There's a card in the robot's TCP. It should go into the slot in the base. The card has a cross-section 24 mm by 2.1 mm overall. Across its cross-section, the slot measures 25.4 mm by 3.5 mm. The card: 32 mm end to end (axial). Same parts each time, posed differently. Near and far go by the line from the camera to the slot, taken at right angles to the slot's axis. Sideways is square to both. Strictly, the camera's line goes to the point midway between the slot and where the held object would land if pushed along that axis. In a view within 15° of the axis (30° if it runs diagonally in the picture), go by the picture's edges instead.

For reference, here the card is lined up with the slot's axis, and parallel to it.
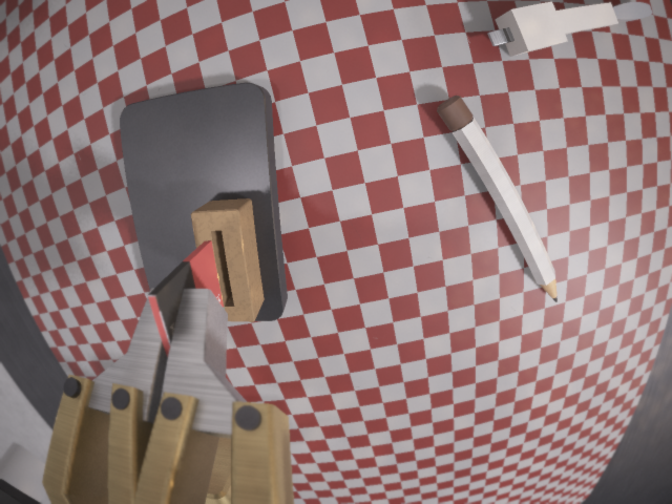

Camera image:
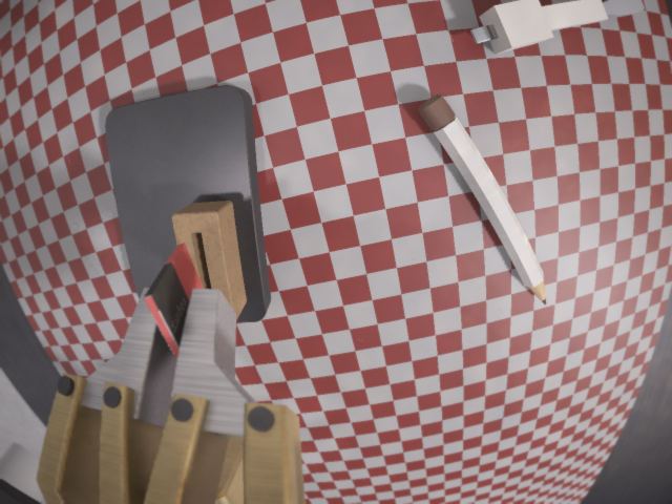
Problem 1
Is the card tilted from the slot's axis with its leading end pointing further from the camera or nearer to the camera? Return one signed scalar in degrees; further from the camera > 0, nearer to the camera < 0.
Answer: 9.8
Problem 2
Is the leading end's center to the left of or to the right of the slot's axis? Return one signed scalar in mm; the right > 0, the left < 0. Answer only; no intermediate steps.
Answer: 0.3
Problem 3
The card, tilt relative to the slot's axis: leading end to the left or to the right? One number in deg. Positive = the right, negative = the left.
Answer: -8.5
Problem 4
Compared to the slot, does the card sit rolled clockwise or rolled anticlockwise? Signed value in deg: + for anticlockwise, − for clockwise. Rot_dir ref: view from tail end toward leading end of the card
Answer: 11.2
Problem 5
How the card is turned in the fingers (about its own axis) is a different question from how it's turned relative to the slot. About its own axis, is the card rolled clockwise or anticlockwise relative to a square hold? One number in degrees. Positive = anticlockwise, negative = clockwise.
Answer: 11.3
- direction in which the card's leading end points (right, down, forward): [-0.19, -0.35, 0.92]
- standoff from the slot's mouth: 6.1 mm

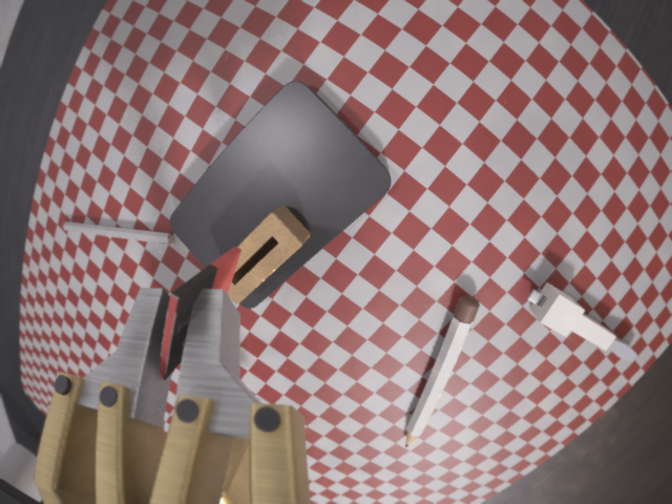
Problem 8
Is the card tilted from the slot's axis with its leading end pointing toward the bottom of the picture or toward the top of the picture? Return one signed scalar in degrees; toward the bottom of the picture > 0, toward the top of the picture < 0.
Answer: -0.2
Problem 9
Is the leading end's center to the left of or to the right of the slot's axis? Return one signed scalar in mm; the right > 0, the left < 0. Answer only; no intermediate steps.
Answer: 2.6
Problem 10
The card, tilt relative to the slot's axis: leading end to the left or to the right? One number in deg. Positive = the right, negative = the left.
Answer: 0.0
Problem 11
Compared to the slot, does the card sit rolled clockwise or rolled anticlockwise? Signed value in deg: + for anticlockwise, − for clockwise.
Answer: 24.0
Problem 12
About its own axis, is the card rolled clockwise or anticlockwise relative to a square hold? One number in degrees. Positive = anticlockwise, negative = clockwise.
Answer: -25.0
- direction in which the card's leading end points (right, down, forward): [0.14, -0.30, 0.94]
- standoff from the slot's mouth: 26.3 mm

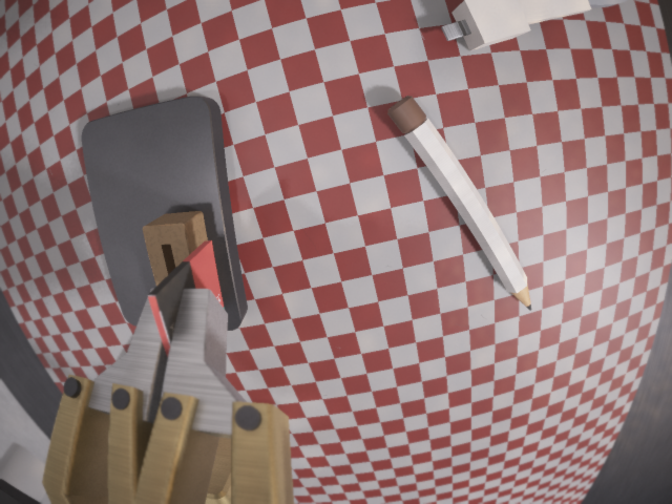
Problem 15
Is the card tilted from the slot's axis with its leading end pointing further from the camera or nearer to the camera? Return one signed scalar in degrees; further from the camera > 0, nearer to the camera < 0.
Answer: 0.0
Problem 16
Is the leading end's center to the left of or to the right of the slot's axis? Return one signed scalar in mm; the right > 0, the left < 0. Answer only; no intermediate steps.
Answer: 8.7
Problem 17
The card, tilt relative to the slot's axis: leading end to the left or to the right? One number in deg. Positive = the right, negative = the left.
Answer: 0.0
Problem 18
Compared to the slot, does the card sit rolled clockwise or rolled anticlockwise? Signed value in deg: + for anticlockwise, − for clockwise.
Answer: -0.9
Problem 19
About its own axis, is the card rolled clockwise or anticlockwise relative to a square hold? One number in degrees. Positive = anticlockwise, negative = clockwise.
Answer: 0.0
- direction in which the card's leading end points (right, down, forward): [0.03, -0.37, 0.93]
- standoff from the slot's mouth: 2.6 mm

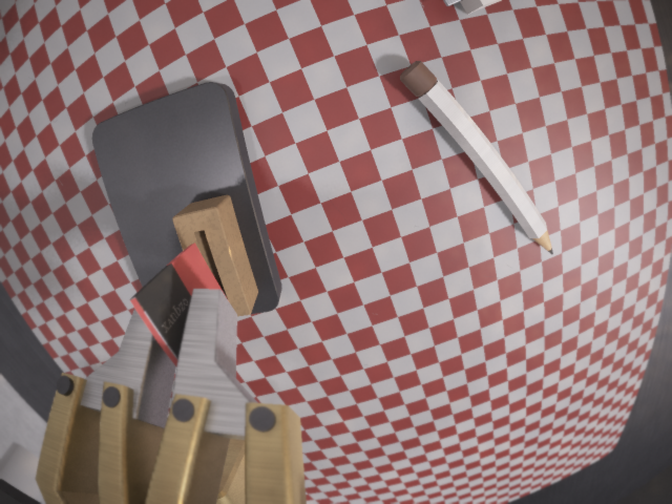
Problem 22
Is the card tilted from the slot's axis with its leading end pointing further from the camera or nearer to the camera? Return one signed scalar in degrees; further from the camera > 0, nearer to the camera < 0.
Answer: 0.5
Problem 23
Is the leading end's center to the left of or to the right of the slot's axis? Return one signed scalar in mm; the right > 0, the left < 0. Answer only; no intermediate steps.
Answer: 2.0
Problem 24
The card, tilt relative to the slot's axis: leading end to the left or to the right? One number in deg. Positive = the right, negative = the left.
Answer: 4.0
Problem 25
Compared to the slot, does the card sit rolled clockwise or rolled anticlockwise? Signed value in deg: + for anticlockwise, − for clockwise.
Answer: 13.4
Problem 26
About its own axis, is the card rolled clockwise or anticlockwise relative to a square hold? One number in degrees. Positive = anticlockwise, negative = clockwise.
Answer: 21.2
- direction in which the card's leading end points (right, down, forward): [0.03, -0.37, 0.93]
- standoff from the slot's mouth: 7.4 mm

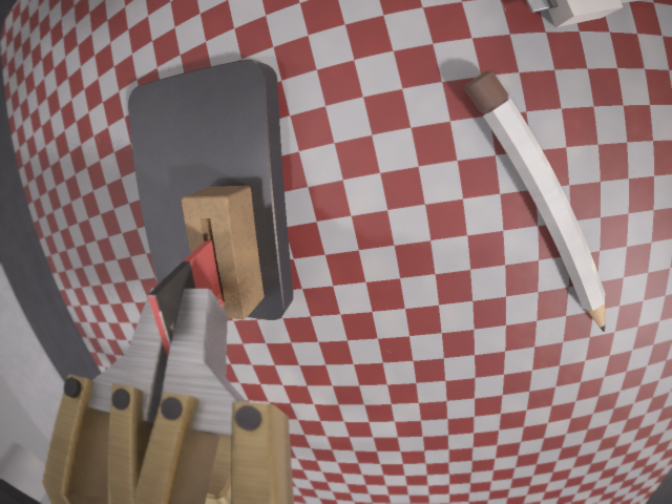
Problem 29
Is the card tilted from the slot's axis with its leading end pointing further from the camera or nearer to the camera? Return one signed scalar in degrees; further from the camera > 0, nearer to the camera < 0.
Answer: 9.7
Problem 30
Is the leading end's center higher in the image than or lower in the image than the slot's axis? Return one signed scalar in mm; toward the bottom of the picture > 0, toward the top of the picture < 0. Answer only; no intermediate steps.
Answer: 4.6
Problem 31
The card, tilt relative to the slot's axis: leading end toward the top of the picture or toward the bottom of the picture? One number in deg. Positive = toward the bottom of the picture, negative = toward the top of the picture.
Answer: -6.4
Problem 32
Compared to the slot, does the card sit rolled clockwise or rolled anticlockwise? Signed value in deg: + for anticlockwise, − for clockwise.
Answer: 0.0
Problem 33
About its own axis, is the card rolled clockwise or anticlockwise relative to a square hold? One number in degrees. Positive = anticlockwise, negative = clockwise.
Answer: 0.0
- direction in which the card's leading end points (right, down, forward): [0.03, -0.37, 0.93]
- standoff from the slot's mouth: 0.4 mm

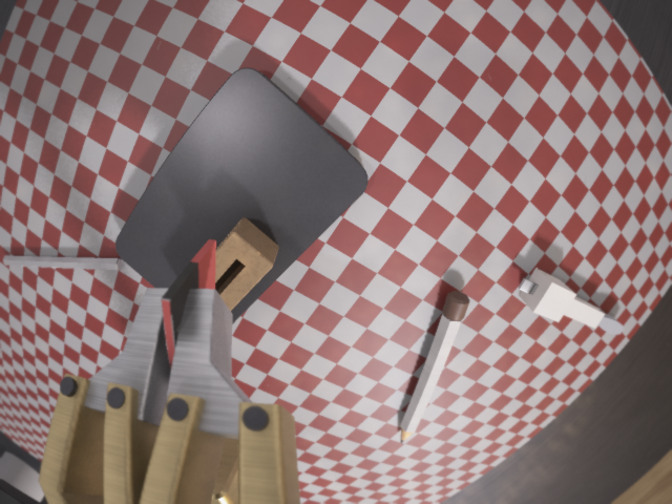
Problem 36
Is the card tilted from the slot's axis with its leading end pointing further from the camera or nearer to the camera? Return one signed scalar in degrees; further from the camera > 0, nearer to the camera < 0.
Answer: 0.0
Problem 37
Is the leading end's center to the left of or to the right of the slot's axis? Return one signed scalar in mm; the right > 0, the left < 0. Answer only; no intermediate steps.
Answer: -3.0
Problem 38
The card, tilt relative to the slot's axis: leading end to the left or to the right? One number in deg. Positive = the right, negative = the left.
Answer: 0.0
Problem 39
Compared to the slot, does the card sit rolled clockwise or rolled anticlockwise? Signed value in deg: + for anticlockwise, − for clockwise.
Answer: 34.6
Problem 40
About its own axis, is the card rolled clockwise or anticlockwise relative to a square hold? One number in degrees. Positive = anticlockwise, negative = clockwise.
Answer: -11.6
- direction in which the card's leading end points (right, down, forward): [-0.02, -0.39, 0.92]
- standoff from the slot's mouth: 4.1 mm

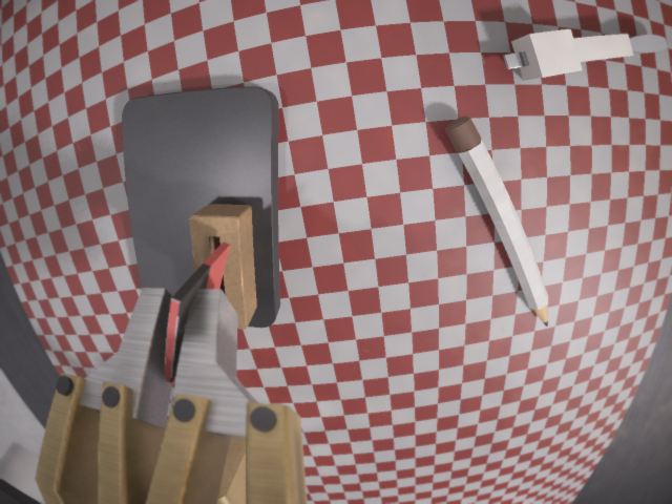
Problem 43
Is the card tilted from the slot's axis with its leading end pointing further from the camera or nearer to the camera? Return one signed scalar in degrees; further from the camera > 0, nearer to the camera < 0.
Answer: 0.0
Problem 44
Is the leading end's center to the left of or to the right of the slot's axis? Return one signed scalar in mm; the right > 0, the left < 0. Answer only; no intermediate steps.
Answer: 0.6
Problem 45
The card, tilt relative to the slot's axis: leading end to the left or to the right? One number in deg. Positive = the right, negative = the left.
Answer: 0.0
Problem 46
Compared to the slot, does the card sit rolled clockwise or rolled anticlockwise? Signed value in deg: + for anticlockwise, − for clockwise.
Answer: -17.9
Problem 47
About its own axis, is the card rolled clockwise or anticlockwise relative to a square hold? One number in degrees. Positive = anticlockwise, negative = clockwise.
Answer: -22.2
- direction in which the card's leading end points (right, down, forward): [0.03, -0.37, 0.93]
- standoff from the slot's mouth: 4.4 mm
